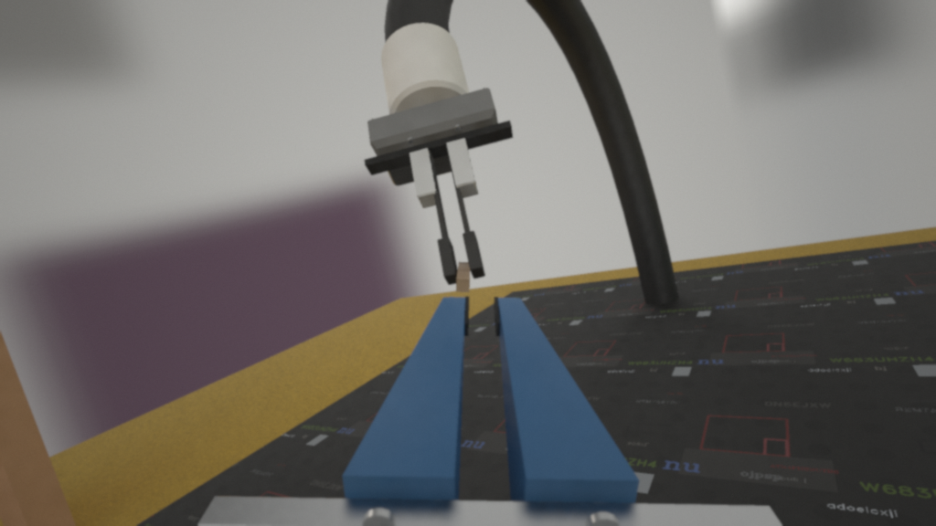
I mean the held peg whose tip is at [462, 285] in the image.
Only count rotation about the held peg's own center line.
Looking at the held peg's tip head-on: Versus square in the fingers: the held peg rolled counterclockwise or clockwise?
clockwise
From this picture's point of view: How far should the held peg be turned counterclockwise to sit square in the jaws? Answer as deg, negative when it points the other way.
18
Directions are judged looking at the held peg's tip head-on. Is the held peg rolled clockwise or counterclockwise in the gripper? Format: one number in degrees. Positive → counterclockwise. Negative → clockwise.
-18
